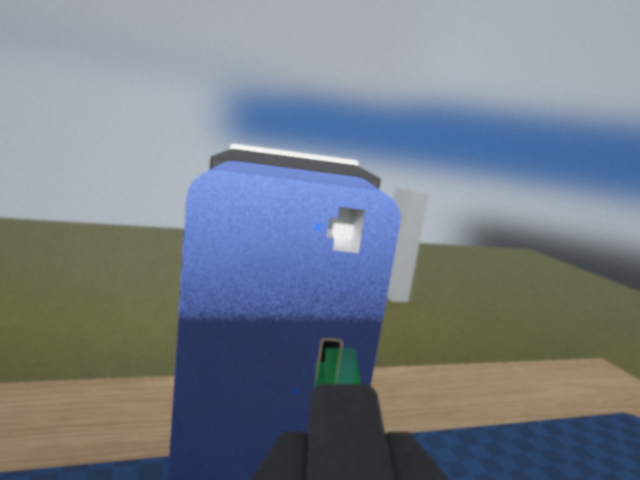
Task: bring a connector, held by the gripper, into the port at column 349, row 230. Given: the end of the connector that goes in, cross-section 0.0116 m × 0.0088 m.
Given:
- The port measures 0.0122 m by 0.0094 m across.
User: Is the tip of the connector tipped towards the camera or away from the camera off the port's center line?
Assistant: Towards
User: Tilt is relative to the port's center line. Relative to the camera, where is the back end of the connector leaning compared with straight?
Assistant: Away from the camera
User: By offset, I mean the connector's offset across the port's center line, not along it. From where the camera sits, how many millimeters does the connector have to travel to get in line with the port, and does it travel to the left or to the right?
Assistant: 13.1 mm, to the right
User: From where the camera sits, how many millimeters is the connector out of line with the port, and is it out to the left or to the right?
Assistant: 13.1 mm, to the left
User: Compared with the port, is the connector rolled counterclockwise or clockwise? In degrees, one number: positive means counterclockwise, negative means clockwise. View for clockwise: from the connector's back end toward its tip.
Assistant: 8
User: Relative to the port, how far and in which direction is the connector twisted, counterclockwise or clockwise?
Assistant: It's twisted 8° counterclockwise.
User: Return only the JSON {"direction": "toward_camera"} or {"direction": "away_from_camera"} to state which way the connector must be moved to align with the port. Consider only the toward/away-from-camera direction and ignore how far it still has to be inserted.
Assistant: {"direction": "toward_camera"}
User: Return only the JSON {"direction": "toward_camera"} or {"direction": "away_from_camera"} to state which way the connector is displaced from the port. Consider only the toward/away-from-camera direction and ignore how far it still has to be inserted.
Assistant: {"direction": "away_from_camera"}
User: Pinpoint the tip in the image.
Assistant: (340, 371)
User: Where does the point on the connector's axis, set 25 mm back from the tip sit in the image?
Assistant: (346, 453)
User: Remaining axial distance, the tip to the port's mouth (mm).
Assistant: Hard to tell from nearly end-on: roughly 26 to 39 mm. A look from the side would help.
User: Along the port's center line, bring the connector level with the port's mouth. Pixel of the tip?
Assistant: (329, 318)
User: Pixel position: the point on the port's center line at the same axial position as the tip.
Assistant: (366, 260)
